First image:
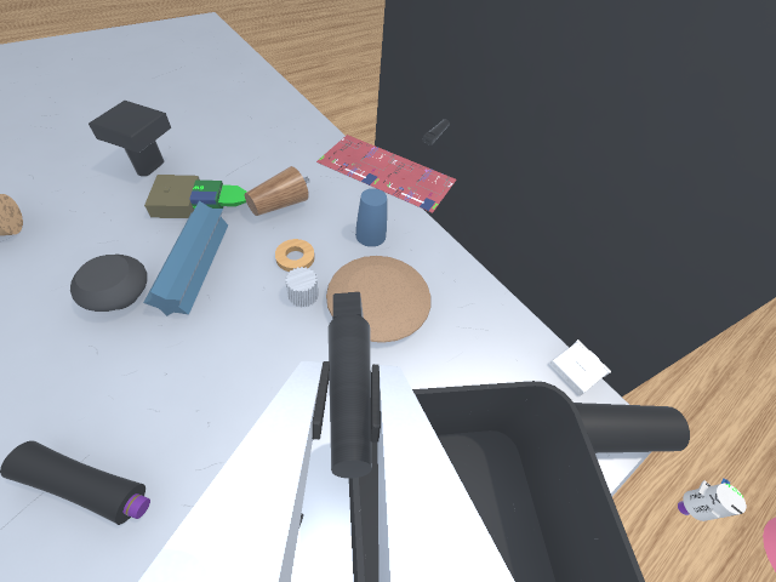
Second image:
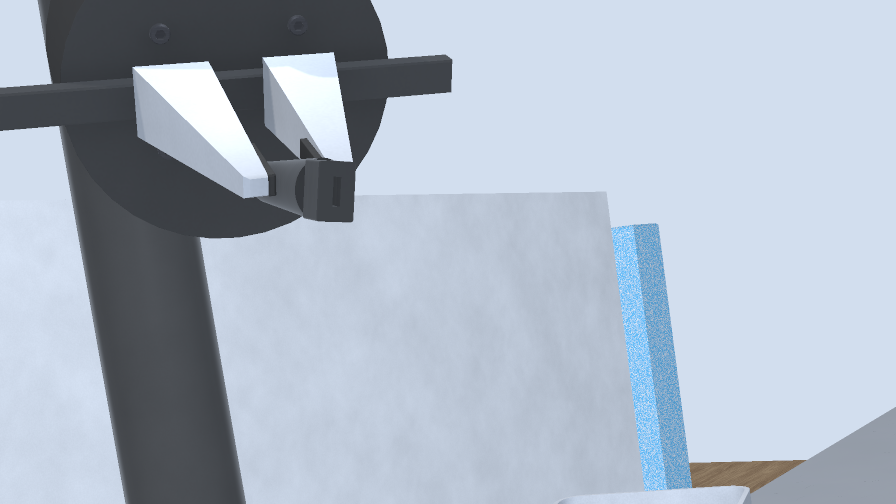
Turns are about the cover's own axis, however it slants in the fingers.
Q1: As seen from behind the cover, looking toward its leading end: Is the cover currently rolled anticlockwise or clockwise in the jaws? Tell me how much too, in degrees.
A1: Anticlockwise, 8.5°
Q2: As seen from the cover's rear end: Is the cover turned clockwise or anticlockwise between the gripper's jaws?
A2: Anticlockwise
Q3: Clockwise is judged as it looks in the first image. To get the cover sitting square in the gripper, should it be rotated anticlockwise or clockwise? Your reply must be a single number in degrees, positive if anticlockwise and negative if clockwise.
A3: -8.5
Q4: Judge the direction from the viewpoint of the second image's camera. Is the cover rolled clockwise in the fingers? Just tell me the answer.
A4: Yes
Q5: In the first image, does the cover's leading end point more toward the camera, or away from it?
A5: Away
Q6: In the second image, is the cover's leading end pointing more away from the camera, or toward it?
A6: Toward
